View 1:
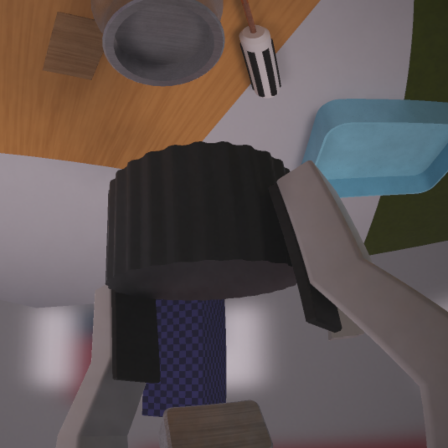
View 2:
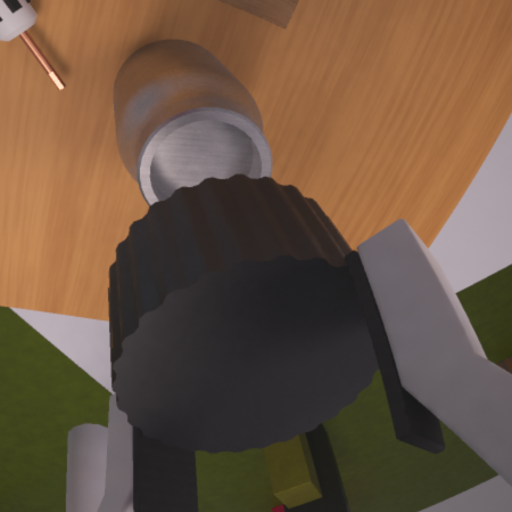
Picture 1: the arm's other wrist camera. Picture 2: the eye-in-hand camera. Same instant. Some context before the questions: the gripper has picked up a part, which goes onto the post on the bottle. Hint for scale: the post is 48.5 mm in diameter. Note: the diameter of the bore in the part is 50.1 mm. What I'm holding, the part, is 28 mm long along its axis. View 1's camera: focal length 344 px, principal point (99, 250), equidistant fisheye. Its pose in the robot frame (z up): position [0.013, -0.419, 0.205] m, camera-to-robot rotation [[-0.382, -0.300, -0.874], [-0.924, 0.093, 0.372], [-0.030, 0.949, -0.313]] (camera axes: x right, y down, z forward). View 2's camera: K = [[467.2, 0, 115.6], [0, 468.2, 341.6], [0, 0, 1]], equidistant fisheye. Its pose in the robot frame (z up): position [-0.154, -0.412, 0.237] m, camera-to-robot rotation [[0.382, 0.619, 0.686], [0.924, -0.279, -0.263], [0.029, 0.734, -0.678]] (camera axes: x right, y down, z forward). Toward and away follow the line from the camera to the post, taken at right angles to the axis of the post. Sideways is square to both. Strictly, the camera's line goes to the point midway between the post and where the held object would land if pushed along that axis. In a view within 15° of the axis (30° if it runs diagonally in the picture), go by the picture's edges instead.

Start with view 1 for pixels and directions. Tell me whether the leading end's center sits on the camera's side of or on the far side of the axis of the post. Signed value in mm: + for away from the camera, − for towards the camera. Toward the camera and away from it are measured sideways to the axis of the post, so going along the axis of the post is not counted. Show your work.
View 1: leading end at (201, 193), post at (164, 46)
View 2: leading end at (228, 283), post at (206, 173)
Let g be the gap along the axis, d the offset away from view 1's camera, and s the offset to the right in view 1
s ≈ 5.8 mm
In view 1 it looks 44.0 mm out along the axis: 0.61 g + 0.79 d - 0.03 s = 44.0
In view 2 it looks 25.4 mm out along the axis: 0.49 g - 0.86 d - 0.15 s = 25.4
Solving: g = 64.4 mm, d = 6.2 mm
=> 6.2
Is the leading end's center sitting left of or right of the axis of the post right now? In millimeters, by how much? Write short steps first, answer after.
Leading end at (201, 193), post at (164, 46)
Gap along the axis ≈ 64.5 mm
Pushed straight on, it lands at (180, 55)
Its miss has a component of 14.5 px right
Scale that way ≈ 2.5 px/mm
Offset = 14.5 / 2.5 = 5.8 mm
=> 5.8 mm right
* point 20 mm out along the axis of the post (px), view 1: (169, 79)
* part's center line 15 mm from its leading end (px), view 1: (204, 241)
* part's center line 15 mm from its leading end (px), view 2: (243, 328)
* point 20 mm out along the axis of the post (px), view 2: (218, 201)
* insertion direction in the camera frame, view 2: [-0.03, -0.73, 0.68]
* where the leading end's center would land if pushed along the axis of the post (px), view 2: (187, 162)
